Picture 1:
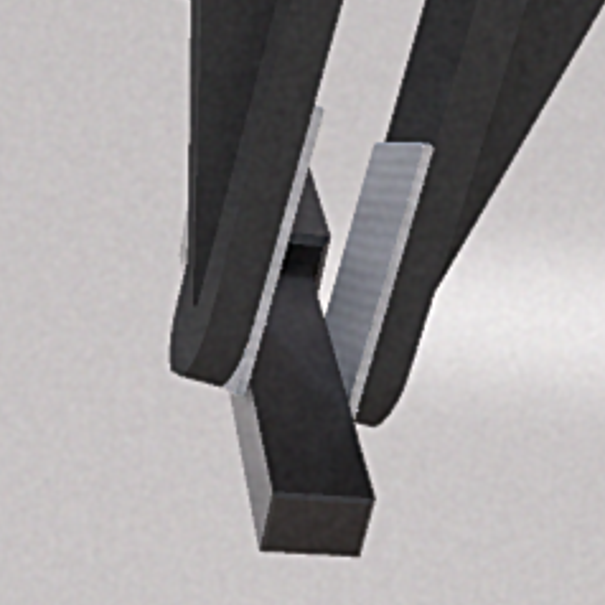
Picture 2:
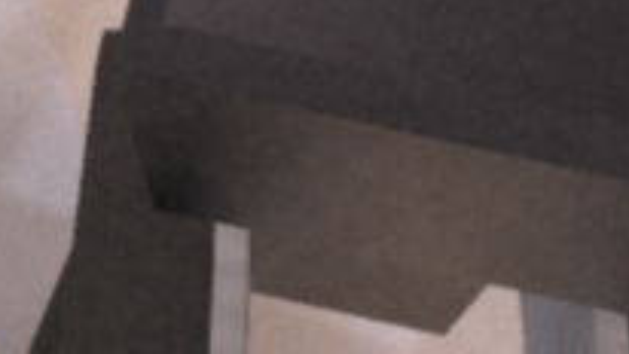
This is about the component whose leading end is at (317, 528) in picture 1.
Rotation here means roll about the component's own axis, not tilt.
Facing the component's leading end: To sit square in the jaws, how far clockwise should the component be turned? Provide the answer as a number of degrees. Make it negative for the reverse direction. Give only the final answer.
11.6

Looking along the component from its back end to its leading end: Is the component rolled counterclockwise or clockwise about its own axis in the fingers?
Clockwise

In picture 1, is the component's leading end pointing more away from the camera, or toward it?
Toward

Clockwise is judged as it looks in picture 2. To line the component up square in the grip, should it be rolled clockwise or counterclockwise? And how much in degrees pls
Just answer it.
Counterclockwise, 11.6°

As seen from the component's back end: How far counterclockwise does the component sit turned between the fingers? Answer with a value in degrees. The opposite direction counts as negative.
-11.6
